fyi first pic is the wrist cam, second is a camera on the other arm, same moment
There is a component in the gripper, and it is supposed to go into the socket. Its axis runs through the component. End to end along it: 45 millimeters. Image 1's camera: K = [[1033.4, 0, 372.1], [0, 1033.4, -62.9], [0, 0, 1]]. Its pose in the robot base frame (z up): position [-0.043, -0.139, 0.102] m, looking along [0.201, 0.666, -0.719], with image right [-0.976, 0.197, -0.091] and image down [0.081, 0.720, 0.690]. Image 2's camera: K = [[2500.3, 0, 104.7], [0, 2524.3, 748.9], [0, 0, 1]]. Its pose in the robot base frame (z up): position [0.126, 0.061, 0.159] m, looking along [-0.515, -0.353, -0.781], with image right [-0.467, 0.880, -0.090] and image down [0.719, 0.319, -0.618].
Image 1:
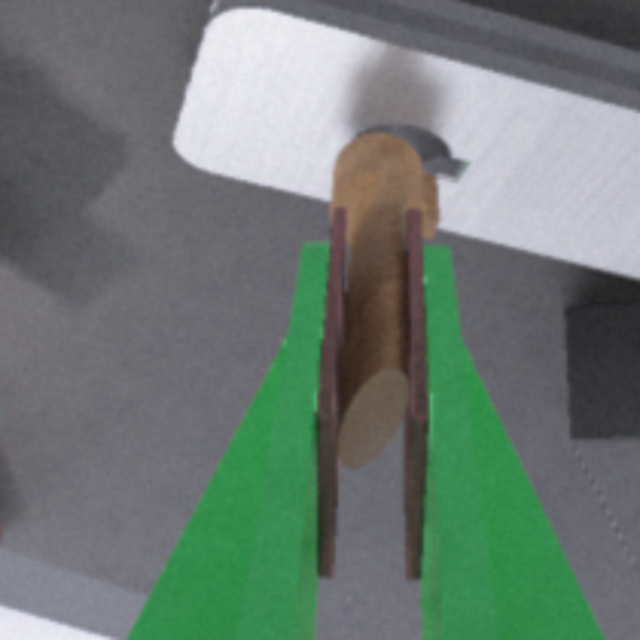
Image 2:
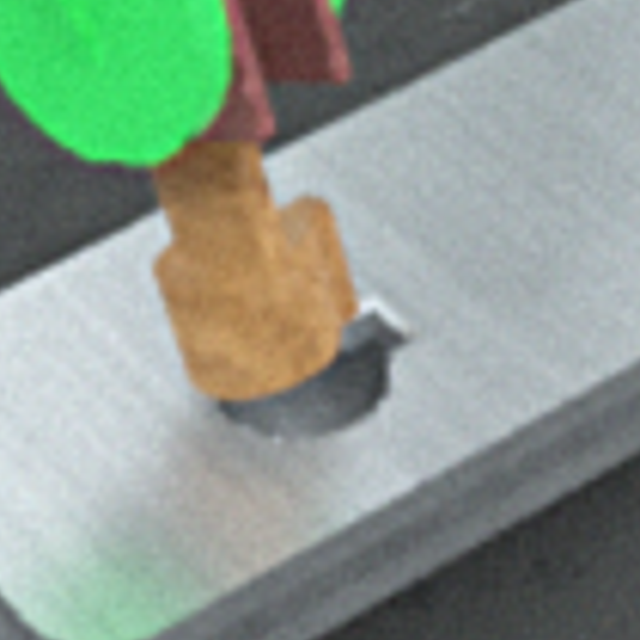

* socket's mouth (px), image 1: (400, 156)
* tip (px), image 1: (377, 168)
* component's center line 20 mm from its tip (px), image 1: (376, 260)
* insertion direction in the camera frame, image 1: [0.09, -0.69, 0.72]
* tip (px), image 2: (265, 358)
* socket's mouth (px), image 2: (299, 369)
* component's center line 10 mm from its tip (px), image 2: (232, 251)
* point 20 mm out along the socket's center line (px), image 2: (292, 180)
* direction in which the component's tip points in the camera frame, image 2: [0.31, 0.78, 0.54]
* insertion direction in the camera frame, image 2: [0.09, 0.62, 0.78]
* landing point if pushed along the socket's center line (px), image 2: (267, 386)
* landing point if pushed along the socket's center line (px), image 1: (379, 151)
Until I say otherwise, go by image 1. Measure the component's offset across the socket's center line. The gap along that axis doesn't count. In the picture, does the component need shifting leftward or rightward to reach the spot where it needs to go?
It needs shifting rightward.
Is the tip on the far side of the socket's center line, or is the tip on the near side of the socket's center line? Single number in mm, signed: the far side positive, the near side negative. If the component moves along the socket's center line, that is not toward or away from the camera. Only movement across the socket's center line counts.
-0.9
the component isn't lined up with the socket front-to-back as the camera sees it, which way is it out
forward, toward the camera
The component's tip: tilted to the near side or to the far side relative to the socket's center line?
far side
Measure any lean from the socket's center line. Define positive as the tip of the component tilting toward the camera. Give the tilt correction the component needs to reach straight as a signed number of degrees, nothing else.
21
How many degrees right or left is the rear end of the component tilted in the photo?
3° right.
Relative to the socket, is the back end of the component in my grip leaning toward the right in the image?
Yes
